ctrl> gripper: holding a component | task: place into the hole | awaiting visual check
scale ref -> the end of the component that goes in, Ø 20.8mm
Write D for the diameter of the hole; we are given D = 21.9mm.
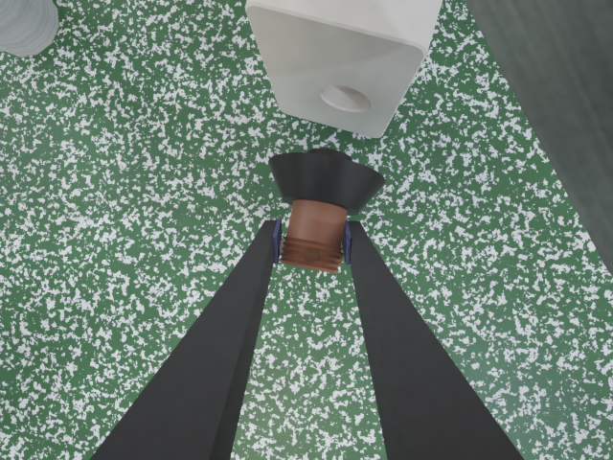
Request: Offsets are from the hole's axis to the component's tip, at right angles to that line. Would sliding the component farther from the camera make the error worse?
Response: No
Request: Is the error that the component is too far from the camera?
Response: No
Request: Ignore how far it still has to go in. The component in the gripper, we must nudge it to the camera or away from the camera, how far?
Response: Away from the camera, 2 mm.
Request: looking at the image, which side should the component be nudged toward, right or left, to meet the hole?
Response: left
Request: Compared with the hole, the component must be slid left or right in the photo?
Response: Left
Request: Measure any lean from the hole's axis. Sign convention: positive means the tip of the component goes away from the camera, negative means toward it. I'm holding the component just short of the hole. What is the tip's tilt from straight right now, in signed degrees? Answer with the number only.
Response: 4
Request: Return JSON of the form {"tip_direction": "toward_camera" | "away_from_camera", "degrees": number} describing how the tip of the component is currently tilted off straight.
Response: {"tip_direction": "away_from_camera", "degrees": 4}
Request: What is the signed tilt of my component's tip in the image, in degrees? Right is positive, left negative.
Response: -6°
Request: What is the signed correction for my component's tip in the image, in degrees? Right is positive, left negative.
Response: 6°
